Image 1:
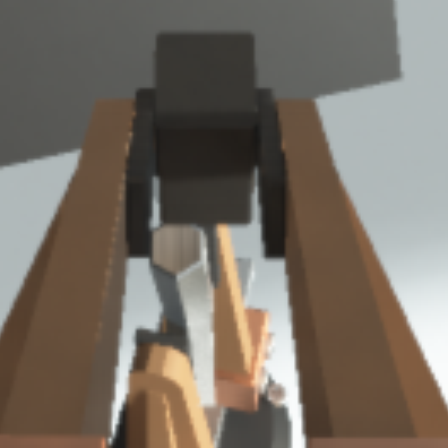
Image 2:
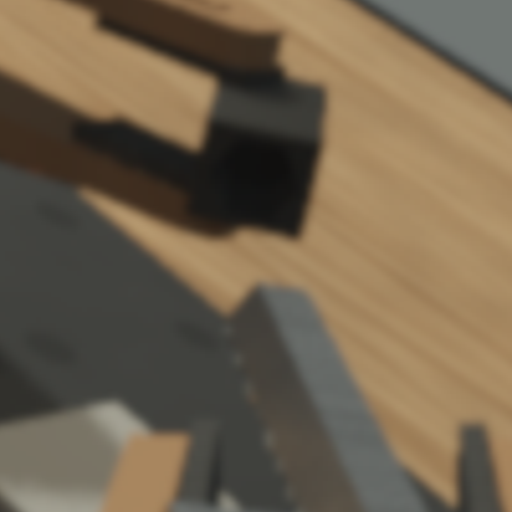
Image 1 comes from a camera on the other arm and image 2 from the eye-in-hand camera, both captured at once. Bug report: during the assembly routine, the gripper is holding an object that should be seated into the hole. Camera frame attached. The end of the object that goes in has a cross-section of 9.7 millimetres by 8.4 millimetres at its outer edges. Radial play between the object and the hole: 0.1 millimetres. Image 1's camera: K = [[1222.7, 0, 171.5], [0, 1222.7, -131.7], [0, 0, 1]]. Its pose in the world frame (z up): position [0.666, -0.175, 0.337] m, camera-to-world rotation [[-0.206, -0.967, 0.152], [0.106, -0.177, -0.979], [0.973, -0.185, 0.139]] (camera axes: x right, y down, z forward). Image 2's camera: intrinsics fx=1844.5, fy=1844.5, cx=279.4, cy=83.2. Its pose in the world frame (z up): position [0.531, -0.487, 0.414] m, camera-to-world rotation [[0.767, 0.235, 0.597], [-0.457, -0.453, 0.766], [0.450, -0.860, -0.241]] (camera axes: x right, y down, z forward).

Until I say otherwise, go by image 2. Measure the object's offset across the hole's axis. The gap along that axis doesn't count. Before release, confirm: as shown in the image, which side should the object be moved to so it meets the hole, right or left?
Left
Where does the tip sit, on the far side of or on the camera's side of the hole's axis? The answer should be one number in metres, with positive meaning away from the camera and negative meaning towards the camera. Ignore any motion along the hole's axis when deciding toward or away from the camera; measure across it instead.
0.005
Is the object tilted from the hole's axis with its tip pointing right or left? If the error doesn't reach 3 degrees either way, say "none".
left
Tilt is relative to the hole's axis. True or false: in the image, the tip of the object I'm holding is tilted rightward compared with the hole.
False
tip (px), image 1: [176, 246]
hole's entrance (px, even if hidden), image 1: [205, 179]
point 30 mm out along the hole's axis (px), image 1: [206, 278]
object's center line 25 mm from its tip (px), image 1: [183, 280]
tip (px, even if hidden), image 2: [270, 324]
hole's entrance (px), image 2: [254, 179]
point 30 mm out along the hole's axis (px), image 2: [236, 278]
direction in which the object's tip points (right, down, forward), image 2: [-0.19, -0.27, 0.94]
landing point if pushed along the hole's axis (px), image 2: [282, 226]
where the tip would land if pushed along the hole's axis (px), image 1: [171, 151]
